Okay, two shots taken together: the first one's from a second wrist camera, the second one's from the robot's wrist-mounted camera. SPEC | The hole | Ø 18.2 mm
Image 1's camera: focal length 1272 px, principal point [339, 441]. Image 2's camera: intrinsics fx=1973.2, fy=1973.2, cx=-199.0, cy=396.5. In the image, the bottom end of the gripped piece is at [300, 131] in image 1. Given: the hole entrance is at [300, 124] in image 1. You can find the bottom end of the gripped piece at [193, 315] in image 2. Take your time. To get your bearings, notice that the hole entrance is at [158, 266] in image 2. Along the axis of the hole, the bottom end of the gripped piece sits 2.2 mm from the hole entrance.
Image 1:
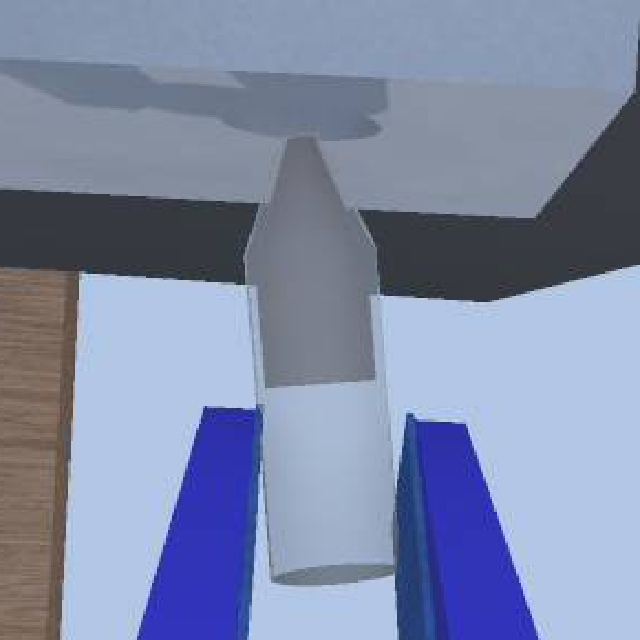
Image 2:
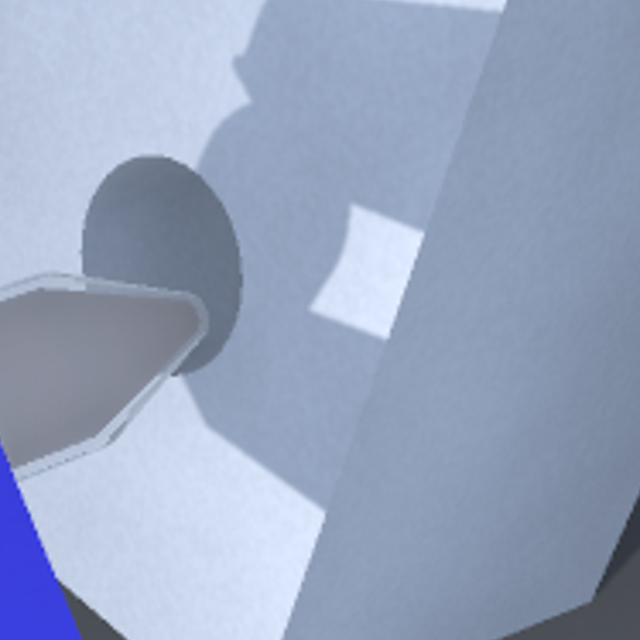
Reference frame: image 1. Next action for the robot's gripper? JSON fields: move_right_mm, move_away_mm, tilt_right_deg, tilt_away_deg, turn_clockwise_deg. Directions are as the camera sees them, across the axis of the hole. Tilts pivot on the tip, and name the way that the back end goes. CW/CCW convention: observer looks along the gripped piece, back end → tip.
{"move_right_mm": 0.0, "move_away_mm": 6.7, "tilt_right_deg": -8, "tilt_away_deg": 0, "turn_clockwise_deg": 0}
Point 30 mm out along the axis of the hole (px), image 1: [284, 391]
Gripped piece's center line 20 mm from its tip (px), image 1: [315, 318]
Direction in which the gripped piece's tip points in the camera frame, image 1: [-0.08, -1.00, -0.05]
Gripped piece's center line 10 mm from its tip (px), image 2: [96, 351]
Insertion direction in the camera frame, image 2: [0.81, -0.19, 0.55]
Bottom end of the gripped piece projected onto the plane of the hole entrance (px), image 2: [213, 310]
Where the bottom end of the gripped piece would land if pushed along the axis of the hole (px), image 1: [301, 110]
